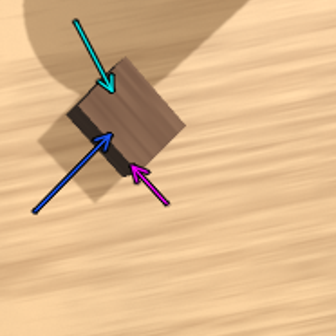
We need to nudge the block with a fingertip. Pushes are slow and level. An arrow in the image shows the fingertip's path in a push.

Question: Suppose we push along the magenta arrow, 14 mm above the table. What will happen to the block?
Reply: It slides, and turns clockwise by about 15° (seen from above).
